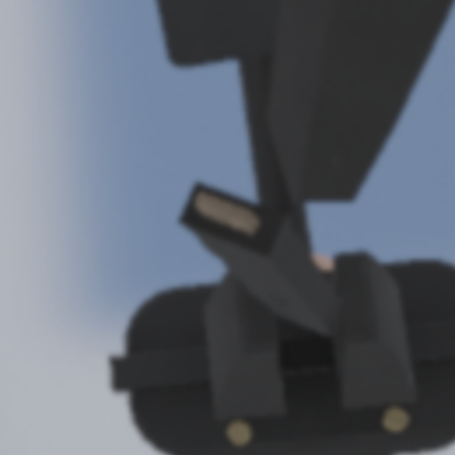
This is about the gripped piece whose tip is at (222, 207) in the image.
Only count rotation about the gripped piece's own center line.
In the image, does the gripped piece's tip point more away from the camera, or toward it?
Toward
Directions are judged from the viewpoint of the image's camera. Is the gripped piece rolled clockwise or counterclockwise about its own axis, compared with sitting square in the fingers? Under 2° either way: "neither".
Clockwise
